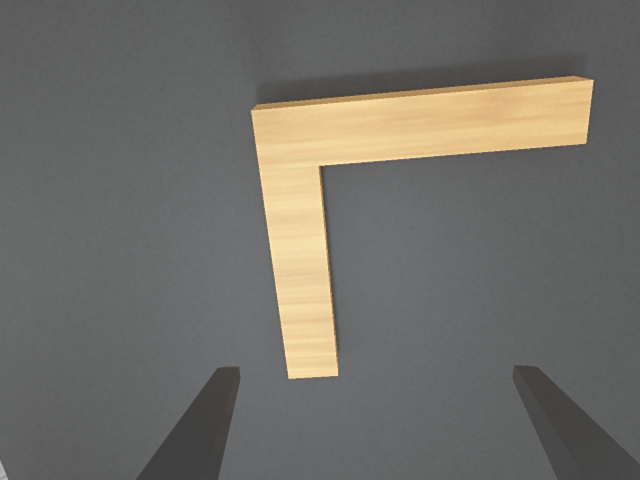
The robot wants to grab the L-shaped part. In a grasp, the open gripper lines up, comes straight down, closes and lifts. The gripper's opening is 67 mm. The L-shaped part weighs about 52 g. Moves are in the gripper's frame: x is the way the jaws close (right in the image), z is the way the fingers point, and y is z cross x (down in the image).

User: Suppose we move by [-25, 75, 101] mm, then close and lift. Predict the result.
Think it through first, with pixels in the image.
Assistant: Open fingertips: [235, 367] and [371, 366]
Their height above the table: 9 mm
Way in: clear.
The fingers overlap it by 7 mm from their tips.
Width at the pads: 23 mm
Once gripped, the pads press on it head-on.
Weight: about 52 g
Center of mass: [362, 195], 91 mm horizontally from the middle of where it's gripped
The pads can hold that.
Answer: It's held firmly, and lifts cleanly.

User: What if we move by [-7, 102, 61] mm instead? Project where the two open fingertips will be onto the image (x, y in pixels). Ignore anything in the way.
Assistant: [266, 475] and [420, 475]

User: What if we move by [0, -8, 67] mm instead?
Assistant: [268, 237] and [454, 235]
